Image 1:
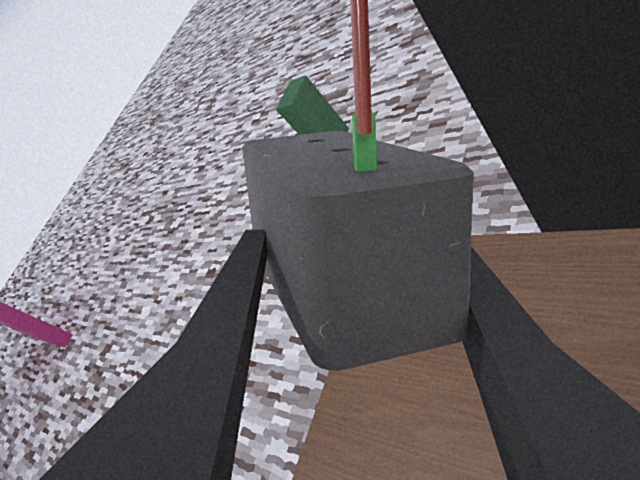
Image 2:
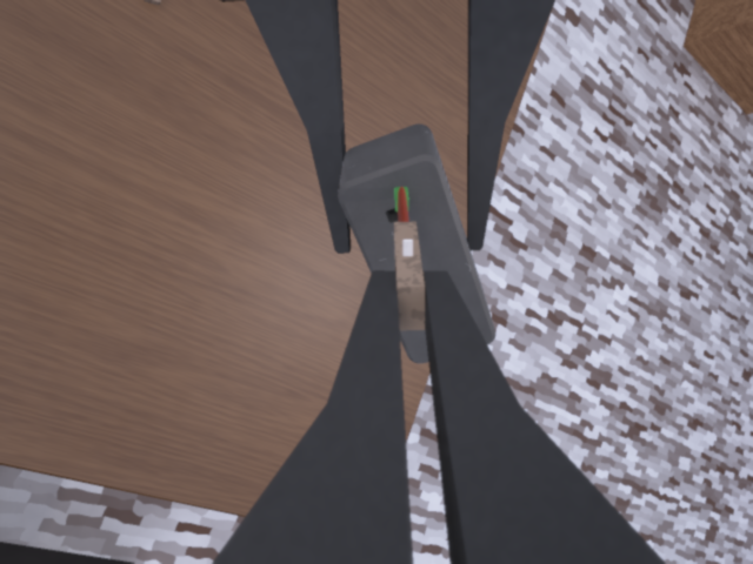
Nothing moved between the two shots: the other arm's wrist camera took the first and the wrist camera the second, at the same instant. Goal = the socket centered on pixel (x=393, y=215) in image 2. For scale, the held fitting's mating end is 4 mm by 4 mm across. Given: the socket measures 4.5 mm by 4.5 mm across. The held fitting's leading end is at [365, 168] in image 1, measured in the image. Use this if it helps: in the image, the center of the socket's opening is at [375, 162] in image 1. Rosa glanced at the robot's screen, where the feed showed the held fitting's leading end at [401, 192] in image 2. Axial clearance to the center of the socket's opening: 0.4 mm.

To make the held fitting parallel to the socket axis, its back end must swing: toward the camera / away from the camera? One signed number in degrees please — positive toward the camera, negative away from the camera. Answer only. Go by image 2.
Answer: 0.0
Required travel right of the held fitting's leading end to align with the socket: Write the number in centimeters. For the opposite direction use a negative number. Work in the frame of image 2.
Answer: -0.27
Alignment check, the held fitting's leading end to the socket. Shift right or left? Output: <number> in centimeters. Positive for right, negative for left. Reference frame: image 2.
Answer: -0.27
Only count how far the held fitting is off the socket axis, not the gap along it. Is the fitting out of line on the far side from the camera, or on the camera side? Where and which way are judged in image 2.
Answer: On the camera side, 7.5 mm.
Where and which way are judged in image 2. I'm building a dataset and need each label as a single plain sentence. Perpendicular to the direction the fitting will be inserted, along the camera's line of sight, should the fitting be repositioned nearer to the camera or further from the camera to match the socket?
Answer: It should be repositioned further from the camera.
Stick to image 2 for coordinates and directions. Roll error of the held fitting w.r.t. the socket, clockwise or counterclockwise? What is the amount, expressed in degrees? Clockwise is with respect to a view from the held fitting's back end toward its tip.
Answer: 18.1° clockwise
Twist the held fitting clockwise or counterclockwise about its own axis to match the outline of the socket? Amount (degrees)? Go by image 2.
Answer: 18.1° counterclockwise
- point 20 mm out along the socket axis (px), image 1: [371, 54]
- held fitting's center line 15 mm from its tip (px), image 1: [362, 82]
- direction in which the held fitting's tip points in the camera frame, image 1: [0.07, 0.94, 0.33]
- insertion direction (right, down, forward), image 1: [0.07, 0.94, 0.33]
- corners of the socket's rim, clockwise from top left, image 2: [384, 211], [398, 206], [403, 219], [389, 223]
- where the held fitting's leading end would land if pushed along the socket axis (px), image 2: [401, 192]
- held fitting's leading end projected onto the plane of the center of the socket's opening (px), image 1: [365, 171]
